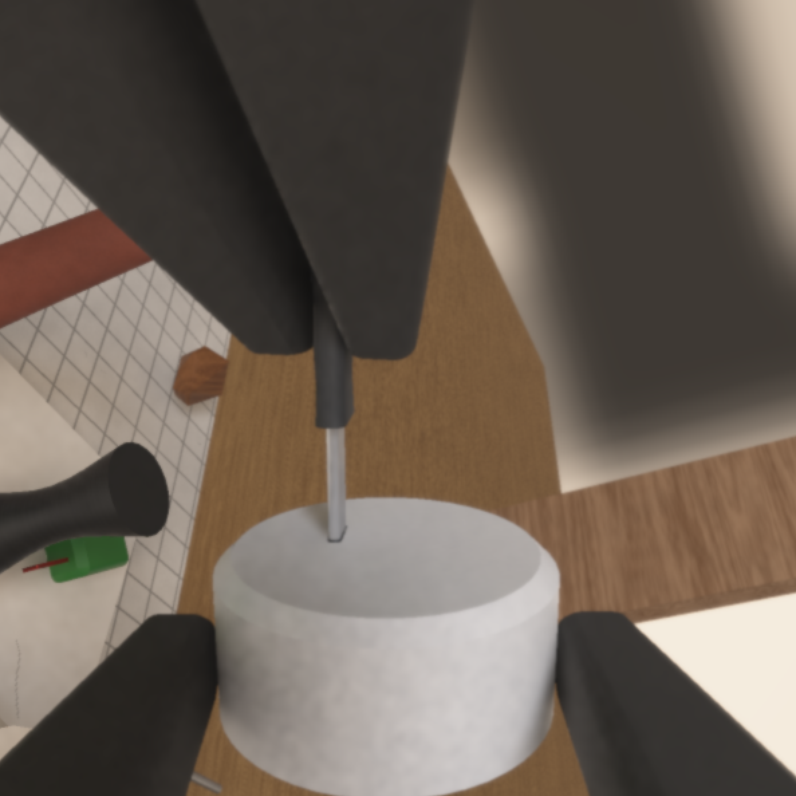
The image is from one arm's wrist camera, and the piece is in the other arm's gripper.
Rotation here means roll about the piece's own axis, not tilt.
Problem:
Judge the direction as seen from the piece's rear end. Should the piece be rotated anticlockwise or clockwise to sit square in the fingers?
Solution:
Clockwise
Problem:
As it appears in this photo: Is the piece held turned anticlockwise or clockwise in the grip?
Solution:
Anticlockwise
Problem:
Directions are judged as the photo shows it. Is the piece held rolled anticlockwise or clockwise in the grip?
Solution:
Anticlockwise
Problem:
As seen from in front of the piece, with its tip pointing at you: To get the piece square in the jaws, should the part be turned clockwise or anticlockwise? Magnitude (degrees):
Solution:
Anticlockwise, 9°
